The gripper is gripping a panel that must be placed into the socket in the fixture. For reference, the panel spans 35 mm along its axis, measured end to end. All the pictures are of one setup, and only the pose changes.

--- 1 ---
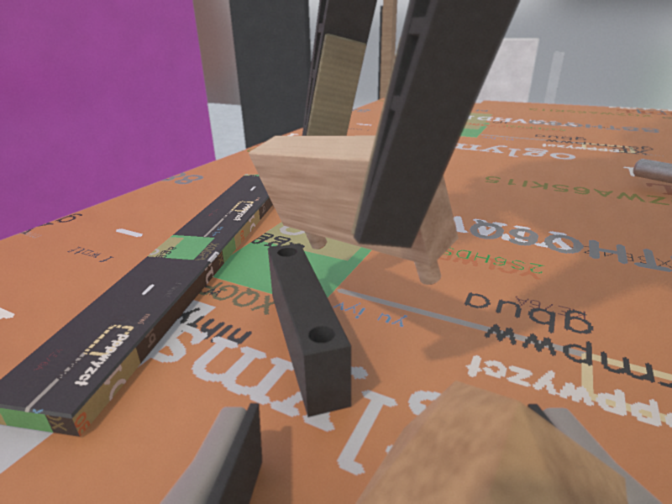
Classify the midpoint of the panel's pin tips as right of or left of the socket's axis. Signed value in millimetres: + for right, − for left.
19

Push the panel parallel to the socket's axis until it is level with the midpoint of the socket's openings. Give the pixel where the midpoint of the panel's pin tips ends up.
(367, 276)

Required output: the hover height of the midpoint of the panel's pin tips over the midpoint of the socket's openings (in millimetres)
6 mm

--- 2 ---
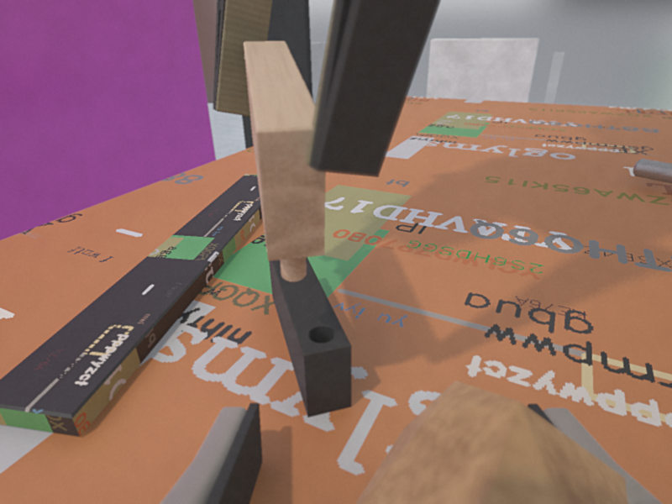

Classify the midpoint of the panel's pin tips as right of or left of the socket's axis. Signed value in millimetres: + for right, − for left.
-4

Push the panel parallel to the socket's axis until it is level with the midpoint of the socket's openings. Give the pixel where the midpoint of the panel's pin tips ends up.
(288, 288)

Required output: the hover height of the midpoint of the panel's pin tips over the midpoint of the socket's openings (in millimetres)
21 mm

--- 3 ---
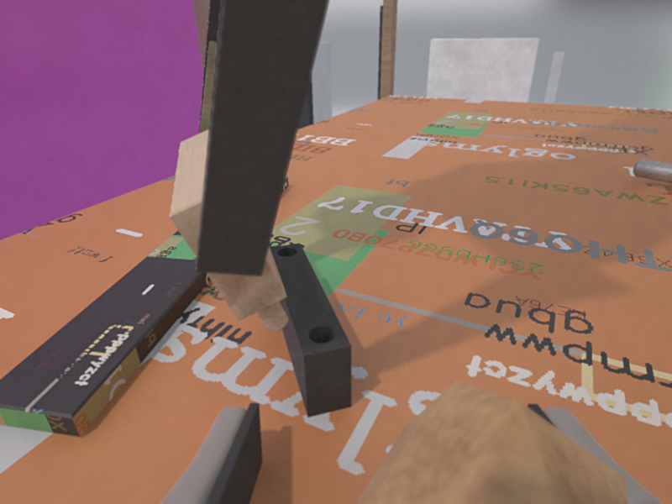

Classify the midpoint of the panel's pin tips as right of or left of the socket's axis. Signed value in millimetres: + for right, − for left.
-10

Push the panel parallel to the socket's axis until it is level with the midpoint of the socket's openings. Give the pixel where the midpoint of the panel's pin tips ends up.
(266, 292)

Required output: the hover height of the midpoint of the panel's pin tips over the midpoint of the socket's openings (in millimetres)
5 mm
